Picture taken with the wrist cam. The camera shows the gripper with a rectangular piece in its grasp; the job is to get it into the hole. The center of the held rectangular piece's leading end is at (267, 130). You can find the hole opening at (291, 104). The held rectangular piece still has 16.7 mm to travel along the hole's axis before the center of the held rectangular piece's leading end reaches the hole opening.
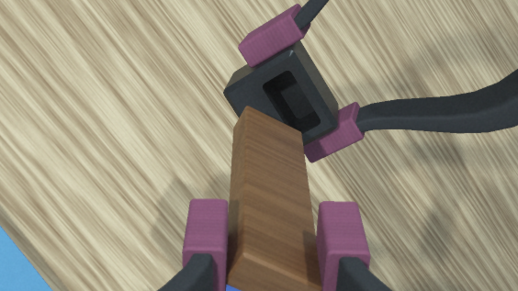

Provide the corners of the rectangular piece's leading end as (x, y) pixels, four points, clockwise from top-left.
(247, 106), (299, 132), (286, 153), (235, 127)
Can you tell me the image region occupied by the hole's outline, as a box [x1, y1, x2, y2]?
[260, 68, 322, 138]
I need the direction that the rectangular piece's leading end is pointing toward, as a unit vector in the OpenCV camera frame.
[0.05, -0.52, 0.85]
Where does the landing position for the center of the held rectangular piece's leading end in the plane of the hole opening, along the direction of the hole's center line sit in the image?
(272, 113)
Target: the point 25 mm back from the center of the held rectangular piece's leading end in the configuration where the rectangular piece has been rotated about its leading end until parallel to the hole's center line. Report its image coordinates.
(258, 159)
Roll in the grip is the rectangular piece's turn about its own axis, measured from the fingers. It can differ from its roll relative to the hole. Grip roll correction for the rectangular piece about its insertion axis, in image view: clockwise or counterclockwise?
counterclockwise
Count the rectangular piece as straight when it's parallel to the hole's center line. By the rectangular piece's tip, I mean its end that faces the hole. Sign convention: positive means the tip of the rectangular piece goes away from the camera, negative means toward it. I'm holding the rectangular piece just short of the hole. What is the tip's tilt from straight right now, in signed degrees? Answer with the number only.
-3
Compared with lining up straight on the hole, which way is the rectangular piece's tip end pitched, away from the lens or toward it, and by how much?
Toward the lens, 3°
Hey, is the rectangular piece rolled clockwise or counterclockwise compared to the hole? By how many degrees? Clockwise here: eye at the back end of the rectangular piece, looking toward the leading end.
29 degrees counterclockwise
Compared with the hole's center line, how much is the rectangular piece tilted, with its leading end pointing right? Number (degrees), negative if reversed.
-8
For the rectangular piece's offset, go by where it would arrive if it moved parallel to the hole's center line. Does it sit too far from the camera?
Yes.
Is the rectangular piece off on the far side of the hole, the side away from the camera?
Yes
